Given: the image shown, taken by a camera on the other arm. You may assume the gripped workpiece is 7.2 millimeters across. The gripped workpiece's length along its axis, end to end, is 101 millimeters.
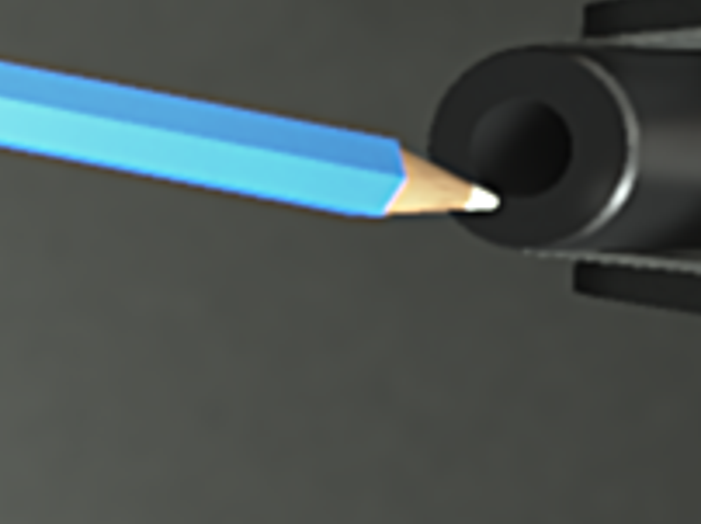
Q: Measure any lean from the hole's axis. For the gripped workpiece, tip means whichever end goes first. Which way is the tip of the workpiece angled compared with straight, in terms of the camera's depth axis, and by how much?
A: Toward the camera, 7°
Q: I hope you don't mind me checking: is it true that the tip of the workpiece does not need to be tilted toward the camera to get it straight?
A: Yes
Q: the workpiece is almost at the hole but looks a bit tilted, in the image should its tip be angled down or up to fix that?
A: its tip should be angled up.
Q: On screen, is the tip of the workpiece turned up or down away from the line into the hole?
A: down
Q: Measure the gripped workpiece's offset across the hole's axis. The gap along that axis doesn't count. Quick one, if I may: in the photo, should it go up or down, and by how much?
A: Up, 4.5 mm
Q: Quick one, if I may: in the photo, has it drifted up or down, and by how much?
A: Down, 4.5 mm
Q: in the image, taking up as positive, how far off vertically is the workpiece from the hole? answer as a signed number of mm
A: -4.5 mm
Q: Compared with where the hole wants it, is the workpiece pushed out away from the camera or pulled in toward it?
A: Pulled in
